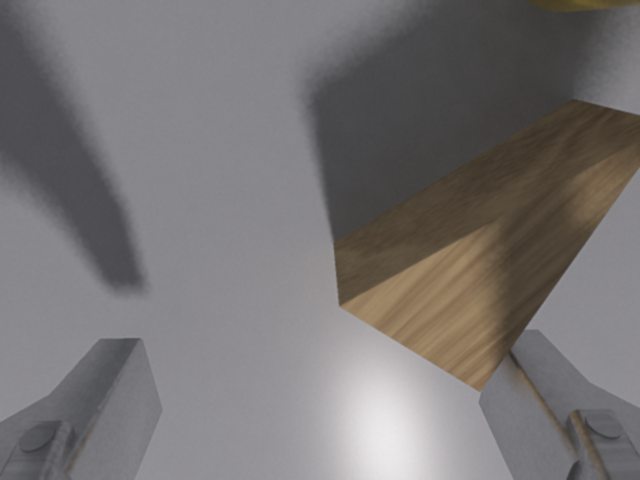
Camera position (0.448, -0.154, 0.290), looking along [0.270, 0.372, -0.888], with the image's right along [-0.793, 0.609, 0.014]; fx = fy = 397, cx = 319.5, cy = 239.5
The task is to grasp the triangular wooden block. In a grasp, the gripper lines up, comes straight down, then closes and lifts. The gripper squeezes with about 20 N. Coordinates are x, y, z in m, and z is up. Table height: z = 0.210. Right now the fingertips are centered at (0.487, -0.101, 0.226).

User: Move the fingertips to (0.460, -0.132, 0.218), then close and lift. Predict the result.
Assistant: A finger hits the triangular wooden block on the way in.

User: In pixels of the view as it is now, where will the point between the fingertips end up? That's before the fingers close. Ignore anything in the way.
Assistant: (334, 179)
